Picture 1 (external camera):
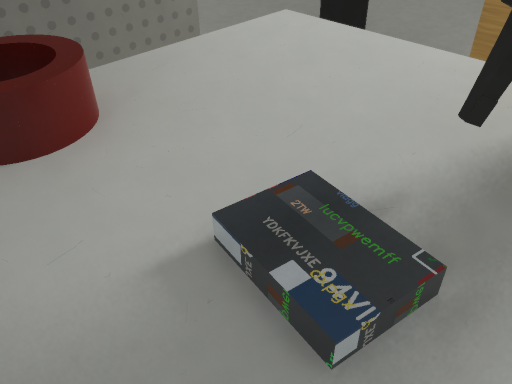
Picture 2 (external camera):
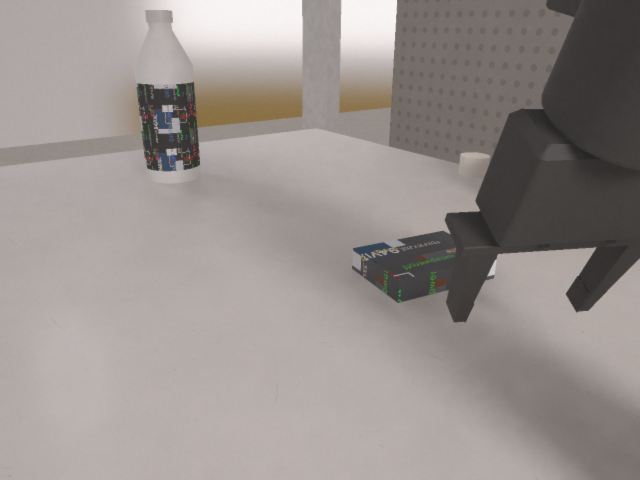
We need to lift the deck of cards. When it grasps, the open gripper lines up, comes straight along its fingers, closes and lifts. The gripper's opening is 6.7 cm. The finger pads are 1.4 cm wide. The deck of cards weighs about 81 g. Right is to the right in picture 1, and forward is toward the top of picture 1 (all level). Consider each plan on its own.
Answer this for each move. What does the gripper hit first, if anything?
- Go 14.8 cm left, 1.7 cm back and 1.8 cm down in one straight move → The deck of cards
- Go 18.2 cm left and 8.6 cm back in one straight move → Nothing
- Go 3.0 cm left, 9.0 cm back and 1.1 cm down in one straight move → Nothing
